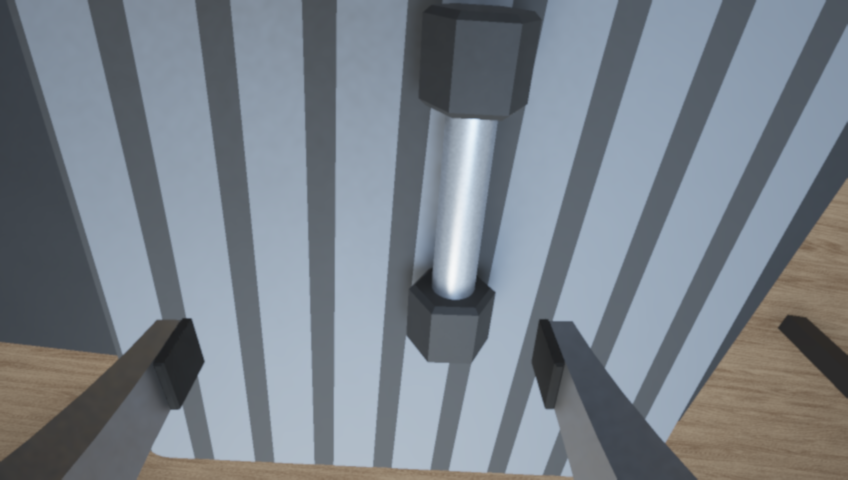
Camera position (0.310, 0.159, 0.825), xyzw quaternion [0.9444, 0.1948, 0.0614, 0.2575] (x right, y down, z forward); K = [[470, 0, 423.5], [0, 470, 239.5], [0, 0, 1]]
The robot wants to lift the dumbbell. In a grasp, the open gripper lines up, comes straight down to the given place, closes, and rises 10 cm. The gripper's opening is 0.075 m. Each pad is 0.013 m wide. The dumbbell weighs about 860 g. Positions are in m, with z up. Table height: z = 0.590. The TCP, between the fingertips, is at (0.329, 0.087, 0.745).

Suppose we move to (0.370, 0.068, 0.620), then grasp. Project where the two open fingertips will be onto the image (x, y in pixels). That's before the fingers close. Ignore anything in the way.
(380, 213) and (532, 214)

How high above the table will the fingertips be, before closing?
0.030 m

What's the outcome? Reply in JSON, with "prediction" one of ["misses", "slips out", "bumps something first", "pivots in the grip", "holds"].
{"prediction": "slips out"}

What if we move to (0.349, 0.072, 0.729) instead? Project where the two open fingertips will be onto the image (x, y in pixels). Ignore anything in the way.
(288, 356) and (558, 356)

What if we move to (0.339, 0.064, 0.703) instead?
(270, 307) and (497, 308)

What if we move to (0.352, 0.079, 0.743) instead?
(293, 382) and (597, 382)

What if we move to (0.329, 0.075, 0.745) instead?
(192, 371) and (508, 371)

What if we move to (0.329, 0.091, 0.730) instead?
(226, 286) and (528, 287)

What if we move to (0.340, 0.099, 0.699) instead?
(303, 217) and (551, 219)

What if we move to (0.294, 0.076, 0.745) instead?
(28, 330) and (373, 330)

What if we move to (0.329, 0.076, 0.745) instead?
(191, 372) and (510, 372)
